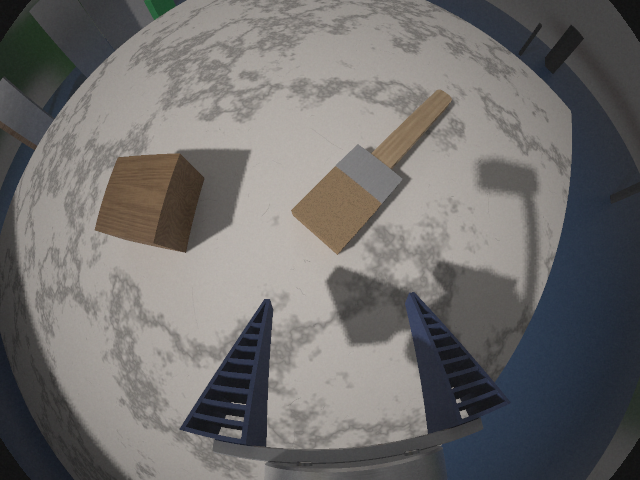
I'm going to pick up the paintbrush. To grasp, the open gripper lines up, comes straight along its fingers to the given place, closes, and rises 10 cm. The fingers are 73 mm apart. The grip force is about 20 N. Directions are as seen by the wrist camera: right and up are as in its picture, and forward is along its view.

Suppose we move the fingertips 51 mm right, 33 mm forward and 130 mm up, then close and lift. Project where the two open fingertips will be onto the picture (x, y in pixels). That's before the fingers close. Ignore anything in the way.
[354, 109] and [442, 117]

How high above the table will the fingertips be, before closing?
29 mm

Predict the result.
The fingers miss it, and close on air.

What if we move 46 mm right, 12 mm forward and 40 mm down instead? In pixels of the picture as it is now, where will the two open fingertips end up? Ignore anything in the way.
[353, 360] and [456, 344]

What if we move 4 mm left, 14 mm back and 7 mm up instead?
[256, 298] and [409, 291]
